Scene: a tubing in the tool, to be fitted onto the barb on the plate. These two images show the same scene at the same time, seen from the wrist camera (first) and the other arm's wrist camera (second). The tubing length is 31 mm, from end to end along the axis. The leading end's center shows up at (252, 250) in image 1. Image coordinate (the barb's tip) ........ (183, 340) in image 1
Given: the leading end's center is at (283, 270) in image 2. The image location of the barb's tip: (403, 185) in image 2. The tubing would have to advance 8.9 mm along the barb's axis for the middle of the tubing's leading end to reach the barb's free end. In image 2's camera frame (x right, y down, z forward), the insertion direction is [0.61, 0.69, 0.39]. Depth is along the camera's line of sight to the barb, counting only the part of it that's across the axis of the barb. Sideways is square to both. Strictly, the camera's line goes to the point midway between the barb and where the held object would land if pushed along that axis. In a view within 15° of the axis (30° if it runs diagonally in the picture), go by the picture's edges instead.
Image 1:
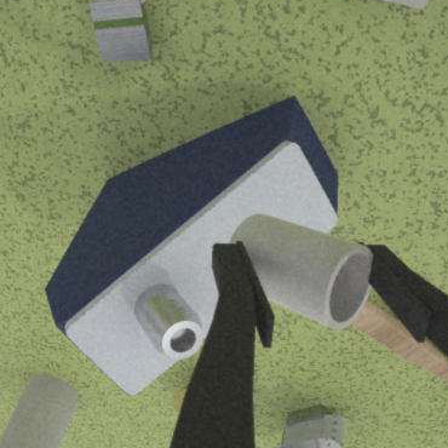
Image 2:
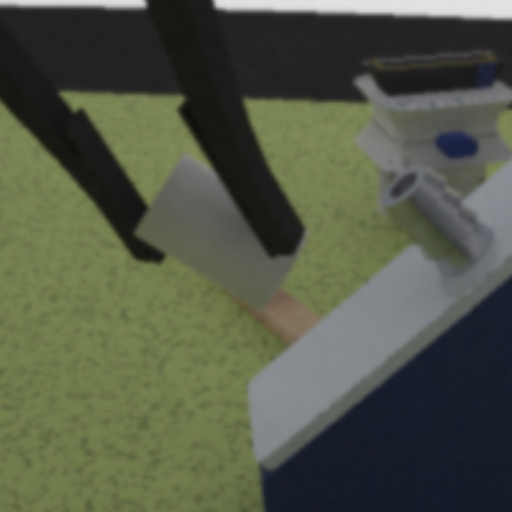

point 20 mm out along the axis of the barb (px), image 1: (210, 377)
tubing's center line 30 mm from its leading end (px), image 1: (347, 286)
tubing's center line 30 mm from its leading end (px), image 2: (163, 195)
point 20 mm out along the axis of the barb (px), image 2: (345, 123)
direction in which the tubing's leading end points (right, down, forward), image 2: [0.82, 0.54, 0.19]
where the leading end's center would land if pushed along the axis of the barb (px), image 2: (311, 297)
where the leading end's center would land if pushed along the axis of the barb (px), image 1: (237, 239)
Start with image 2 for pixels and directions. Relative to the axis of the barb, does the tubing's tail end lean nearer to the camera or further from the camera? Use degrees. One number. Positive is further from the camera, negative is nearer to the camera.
+14
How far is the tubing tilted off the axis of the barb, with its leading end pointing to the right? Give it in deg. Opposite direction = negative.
+13
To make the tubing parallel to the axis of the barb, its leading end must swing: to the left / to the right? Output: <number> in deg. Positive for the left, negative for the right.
+13
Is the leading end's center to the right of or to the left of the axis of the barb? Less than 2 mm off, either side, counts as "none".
left
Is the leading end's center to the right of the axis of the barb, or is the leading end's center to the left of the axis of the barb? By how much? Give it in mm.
left, 31.7 mm
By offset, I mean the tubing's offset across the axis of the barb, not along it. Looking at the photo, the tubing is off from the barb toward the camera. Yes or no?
Yes
